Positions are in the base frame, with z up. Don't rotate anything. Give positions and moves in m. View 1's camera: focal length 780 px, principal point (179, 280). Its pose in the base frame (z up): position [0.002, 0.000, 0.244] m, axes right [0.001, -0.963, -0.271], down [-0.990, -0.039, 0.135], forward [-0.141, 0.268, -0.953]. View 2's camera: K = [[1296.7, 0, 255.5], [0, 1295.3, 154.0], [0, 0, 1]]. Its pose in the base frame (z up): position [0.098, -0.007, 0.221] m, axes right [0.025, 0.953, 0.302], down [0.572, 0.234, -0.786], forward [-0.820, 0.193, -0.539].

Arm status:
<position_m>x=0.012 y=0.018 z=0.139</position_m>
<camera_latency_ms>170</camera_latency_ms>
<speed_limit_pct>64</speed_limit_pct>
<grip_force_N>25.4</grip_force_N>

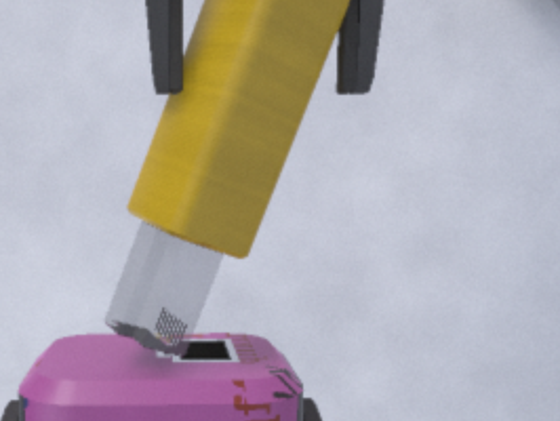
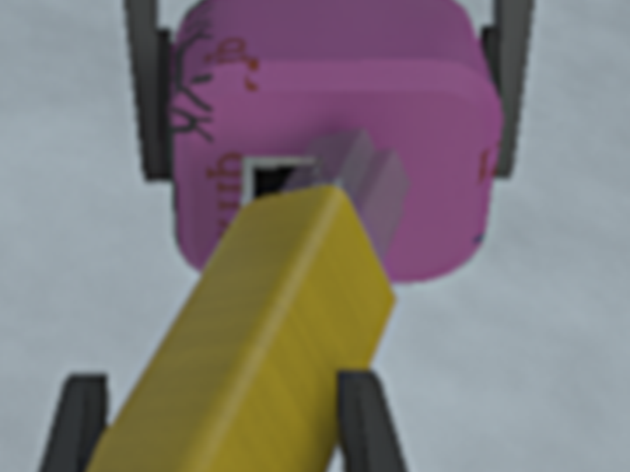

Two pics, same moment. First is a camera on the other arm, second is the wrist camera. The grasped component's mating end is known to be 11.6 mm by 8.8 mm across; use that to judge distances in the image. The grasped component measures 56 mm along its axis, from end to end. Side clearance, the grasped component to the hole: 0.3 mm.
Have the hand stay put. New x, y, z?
x=0.012 y=0.018 z=0.139
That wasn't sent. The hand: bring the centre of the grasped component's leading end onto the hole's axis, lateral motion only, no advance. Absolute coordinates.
x=0.012 y=0.012 z=0.130
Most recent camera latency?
170 ms
